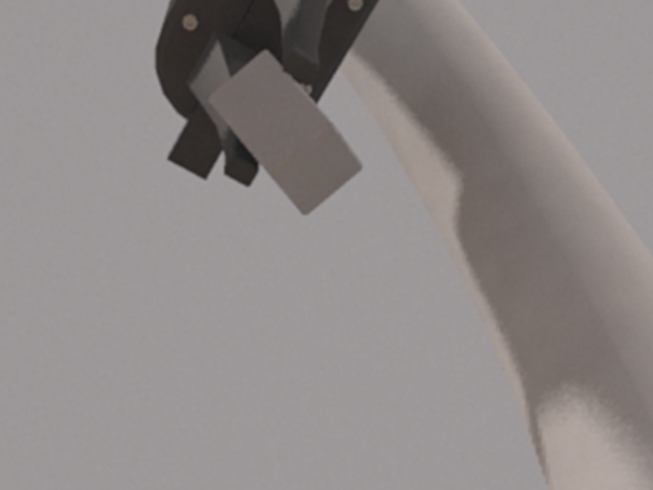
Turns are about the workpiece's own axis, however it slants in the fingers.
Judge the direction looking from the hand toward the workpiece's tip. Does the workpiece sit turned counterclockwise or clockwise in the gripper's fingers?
counterclockwise
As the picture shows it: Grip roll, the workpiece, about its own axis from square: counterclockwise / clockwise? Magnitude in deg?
clockwise, 26°
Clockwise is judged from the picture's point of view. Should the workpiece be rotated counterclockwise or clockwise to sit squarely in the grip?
counterclockwise
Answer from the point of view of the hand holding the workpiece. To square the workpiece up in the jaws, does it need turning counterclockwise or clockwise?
clockwise
